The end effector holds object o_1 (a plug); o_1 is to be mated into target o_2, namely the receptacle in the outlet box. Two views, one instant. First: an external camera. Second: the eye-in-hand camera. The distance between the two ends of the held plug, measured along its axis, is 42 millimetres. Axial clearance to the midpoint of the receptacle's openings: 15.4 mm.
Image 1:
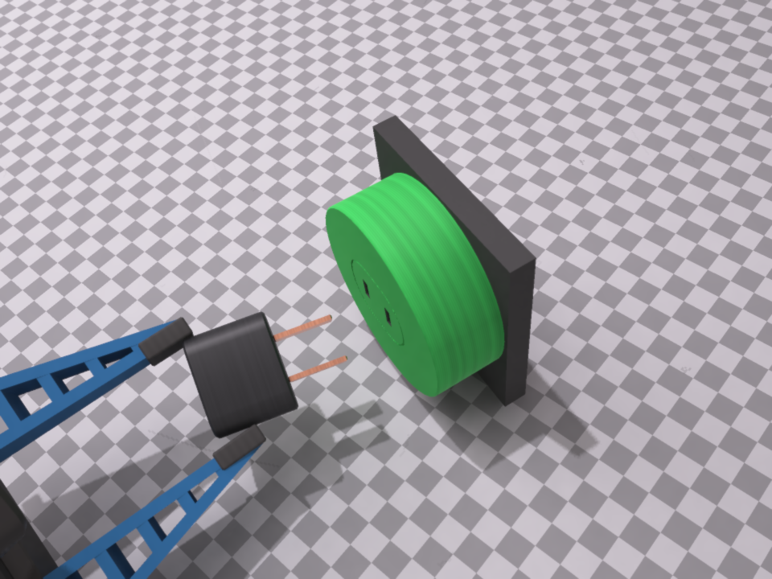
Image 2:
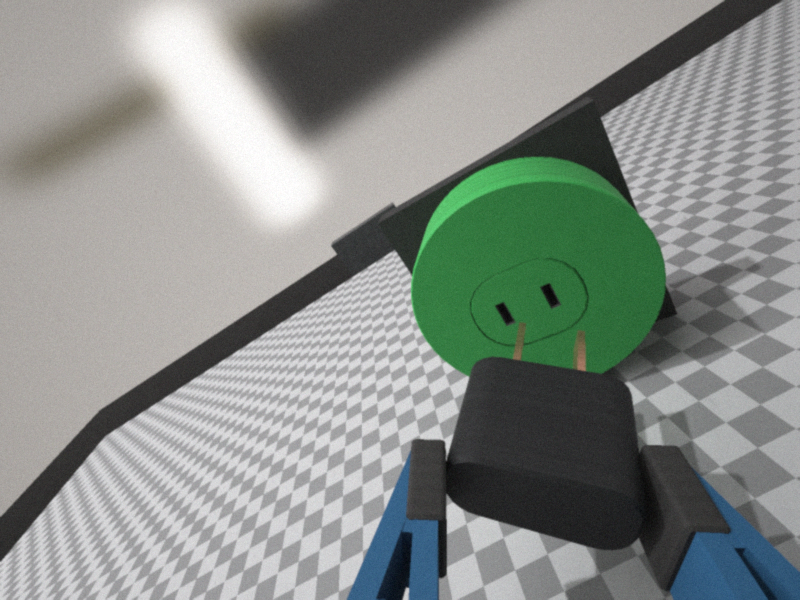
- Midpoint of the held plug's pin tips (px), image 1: [339, 337]
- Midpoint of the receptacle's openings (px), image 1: [377, 302]
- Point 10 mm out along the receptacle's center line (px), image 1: [348, 318]
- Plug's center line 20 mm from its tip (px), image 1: [274, 362]
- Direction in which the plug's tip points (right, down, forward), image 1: [0.93, -0.34, 0.13]
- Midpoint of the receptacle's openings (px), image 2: [527, 305]
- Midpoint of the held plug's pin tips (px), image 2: [549, 336]
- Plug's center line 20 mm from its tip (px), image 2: [544, 400]
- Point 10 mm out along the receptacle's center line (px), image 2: [530, 326]
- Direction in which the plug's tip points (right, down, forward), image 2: [0.32, -0.57, 0.75]
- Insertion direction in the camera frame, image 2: [0.17, -0.51, 0.84]
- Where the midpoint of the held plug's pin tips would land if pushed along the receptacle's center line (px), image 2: [542, 301]
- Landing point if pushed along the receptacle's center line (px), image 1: [383, 312]

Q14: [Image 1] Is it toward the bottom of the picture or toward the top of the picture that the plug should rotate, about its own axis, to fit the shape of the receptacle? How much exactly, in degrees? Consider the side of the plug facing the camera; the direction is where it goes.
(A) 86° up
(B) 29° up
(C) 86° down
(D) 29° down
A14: B

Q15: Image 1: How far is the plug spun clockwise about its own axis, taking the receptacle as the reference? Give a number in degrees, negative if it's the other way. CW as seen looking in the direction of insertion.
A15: 29

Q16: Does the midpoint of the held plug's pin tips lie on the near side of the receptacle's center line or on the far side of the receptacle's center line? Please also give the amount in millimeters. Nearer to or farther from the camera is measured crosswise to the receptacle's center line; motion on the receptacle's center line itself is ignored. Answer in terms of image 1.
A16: 2 mm to the near side

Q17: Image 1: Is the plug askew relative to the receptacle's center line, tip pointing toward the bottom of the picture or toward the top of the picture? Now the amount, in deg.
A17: 9° down

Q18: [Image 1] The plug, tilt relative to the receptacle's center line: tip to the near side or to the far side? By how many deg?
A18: 5° to the near side

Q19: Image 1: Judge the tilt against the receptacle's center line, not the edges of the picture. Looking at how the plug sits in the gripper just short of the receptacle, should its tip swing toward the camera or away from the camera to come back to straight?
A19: Its tip should swing 5° away from the camera.

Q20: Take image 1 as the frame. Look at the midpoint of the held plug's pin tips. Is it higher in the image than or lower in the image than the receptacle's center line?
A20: Lower

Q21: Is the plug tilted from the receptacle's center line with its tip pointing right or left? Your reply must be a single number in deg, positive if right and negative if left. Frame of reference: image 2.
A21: 10
